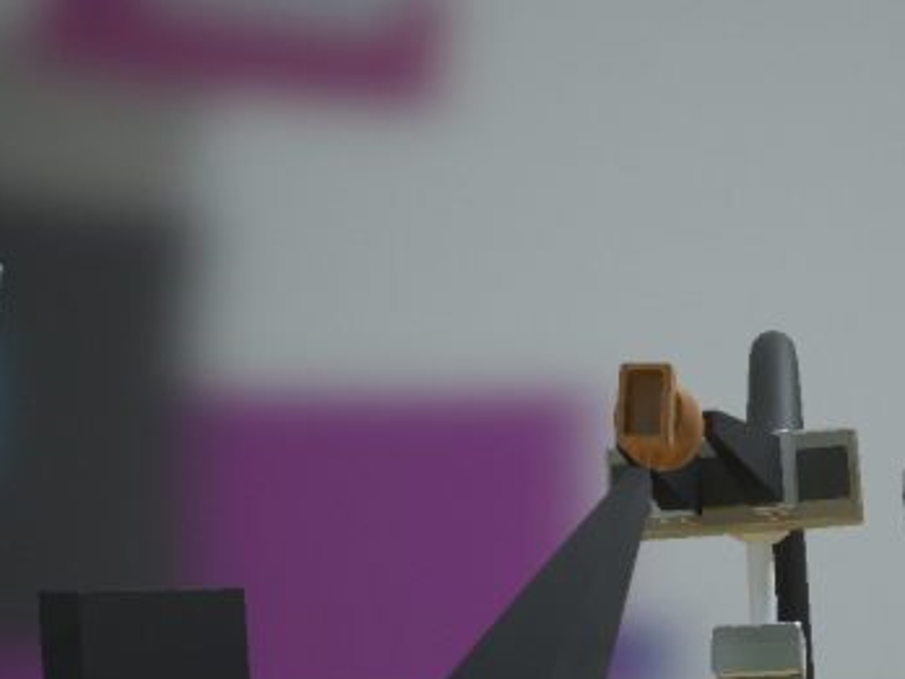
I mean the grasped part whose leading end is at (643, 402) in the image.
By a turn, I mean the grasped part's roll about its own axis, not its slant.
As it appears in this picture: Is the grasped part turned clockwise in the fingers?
Yes
